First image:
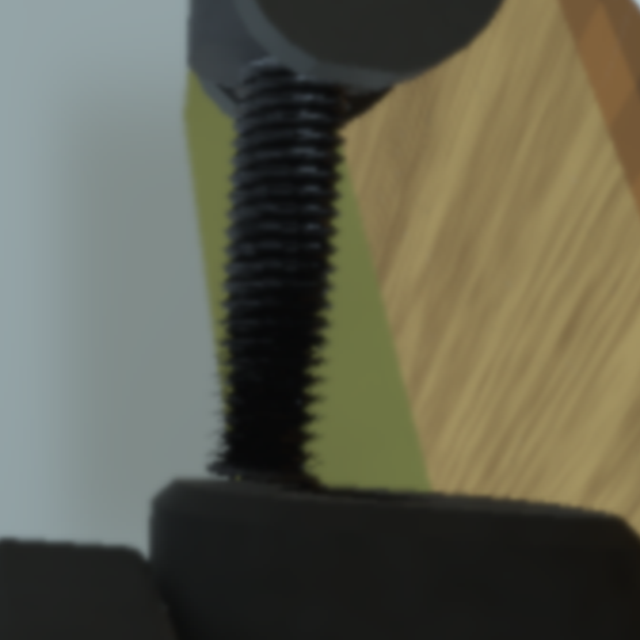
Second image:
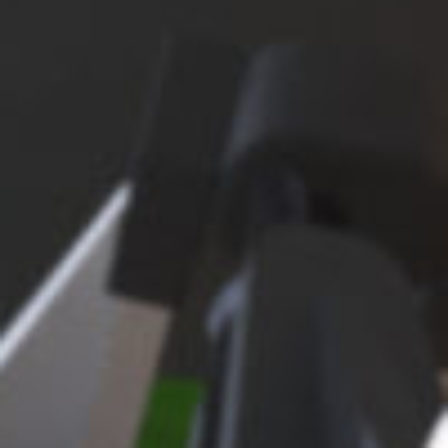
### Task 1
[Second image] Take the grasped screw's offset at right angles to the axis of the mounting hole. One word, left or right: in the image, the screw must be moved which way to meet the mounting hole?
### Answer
right

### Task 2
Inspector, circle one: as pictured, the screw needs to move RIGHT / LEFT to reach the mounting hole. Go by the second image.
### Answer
Right

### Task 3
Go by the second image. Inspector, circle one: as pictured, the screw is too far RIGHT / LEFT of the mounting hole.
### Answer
Left

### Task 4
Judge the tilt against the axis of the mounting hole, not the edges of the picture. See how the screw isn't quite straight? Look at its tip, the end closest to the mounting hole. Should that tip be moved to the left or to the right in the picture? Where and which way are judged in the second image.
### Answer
Right

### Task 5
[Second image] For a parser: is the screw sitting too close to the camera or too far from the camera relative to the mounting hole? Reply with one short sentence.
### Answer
It is too close to the camera.

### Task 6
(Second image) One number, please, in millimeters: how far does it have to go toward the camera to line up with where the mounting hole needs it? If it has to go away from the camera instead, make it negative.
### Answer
-3 mm
